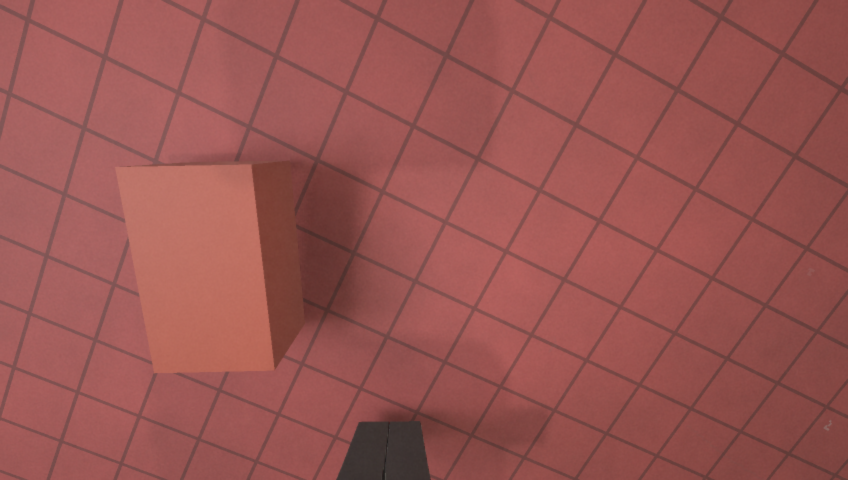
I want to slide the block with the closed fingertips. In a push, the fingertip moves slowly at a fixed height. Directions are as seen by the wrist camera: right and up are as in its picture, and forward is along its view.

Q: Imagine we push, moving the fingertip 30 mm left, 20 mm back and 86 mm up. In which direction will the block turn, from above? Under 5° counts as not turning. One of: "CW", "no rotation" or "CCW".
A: CCW
